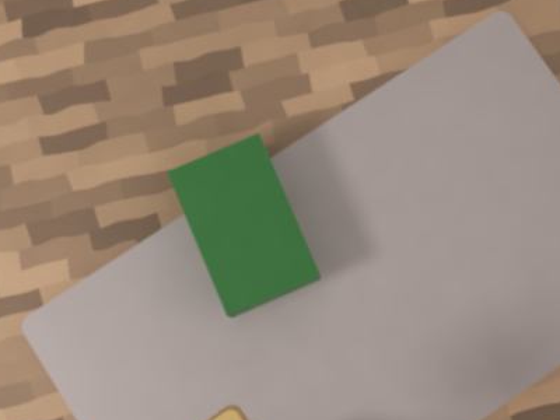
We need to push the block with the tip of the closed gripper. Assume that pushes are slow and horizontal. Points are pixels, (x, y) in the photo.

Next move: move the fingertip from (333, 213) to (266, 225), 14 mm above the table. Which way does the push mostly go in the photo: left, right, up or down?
left

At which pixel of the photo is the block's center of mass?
(245, 226)

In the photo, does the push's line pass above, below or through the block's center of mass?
Through it

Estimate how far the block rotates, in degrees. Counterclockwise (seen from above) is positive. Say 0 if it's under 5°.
0
